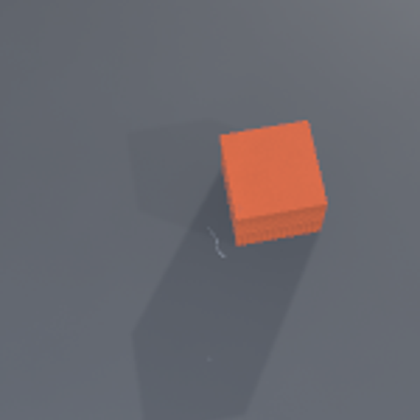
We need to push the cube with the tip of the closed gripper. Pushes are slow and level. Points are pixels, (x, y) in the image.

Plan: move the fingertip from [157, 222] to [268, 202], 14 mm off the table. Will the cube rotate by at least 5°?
Yes.
